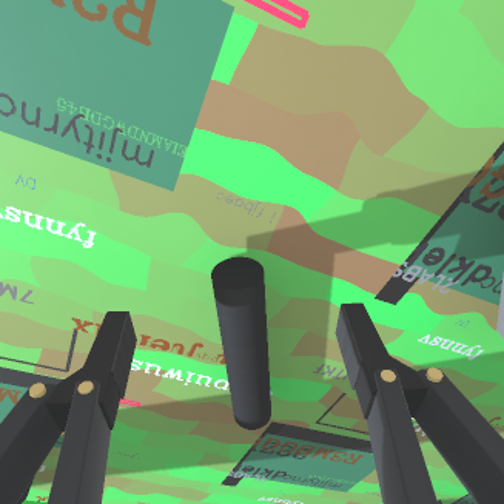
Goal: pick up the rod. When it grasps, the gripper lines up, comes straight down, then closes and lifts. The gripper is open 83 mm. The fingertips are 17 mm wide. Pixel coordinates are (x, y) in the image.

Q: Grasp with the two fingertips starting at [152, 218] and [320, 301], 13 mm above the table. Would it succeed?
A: No
